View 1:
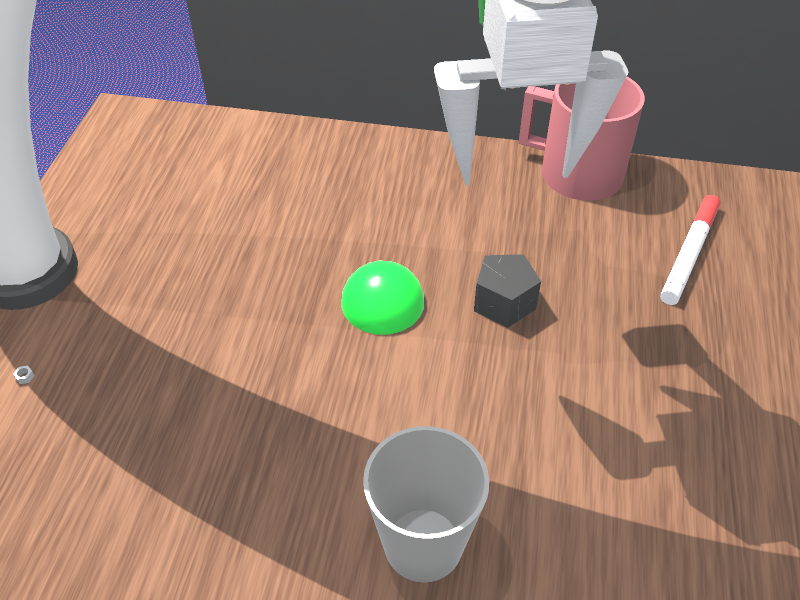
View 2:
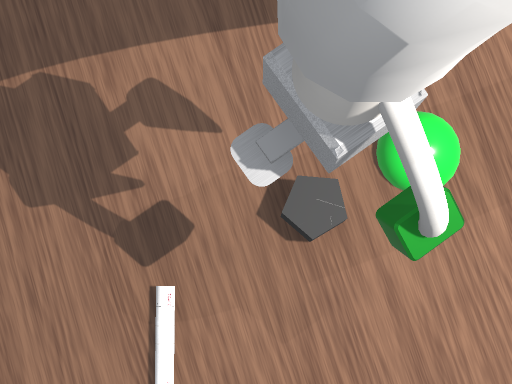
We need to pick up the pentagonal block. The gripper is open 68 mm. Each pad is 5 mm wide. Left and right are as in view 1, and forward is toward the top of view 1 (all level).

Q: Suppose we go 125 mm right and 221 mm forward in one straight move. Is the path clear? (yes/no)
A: yes
